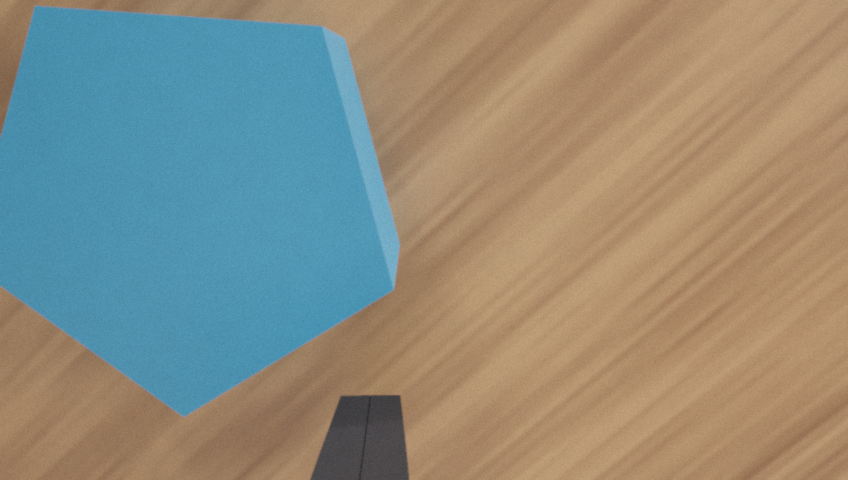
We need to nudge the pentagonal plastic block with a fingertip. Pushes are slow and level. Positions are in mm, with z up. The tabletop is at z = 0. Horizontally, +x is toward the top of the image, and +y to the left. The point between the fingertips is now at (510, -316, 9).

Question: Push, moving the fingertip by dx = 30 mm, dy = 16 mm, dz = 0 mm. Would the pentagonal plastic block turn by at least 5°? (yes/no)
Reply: no

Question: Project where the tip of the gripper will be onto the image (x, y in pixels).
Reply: (279, 268)

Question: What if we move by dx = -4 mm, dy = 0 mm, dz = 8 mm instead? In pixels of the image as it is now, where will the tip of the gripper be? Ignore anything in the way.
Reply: (370, 458)

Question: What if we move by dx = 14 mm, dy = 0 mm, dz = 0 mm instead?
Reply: (371, 350)
